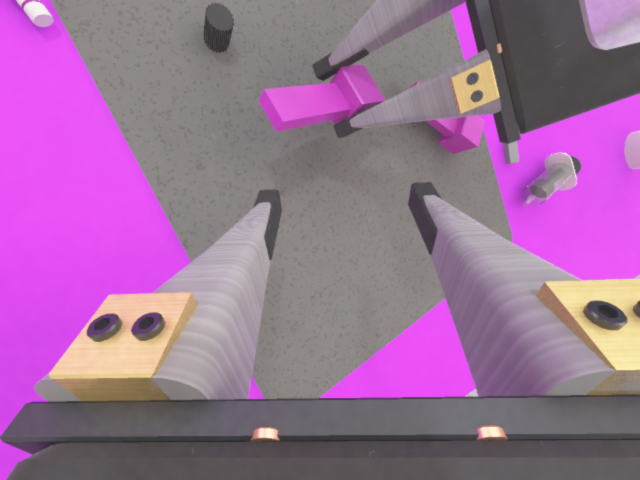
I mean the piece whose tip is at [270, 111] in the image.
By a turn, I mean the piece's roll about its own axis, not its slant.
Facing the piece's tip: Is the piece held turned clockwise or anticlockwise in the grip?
Anticlockwise
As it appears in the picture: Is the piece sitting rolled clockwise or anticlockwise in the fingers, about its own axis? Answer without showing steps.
Anticlockwise
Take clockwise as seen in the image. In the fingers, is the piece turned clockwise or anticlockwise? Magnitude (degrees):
Anticlockwise, 14.8°
